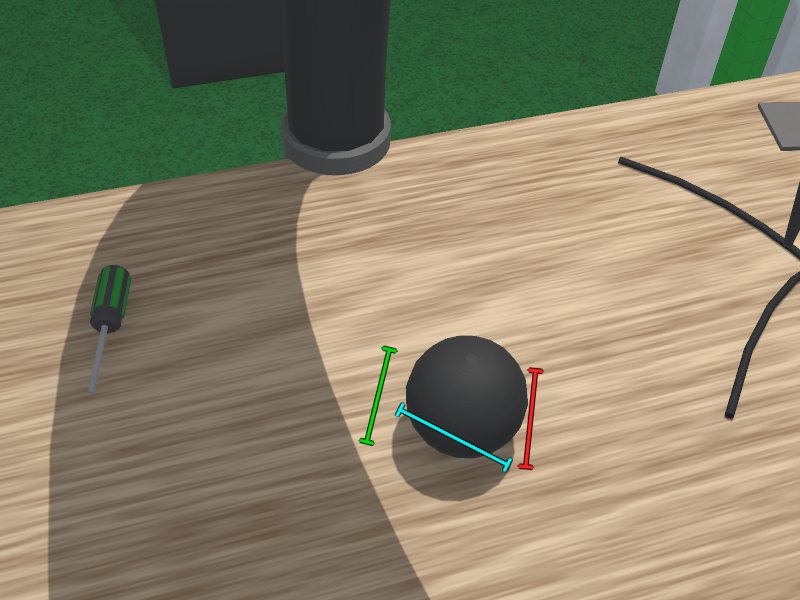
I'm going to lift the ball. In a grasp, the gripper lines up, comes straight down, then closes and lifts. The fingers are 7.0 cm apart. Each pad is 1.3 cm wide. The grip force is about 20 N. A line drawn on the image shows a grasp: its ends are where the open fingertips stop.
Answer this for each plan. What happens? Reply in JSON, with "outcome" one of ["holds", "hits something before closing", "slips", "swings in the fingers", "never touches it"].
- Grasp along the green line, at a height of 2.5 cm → {"outcome": "never touches it"}
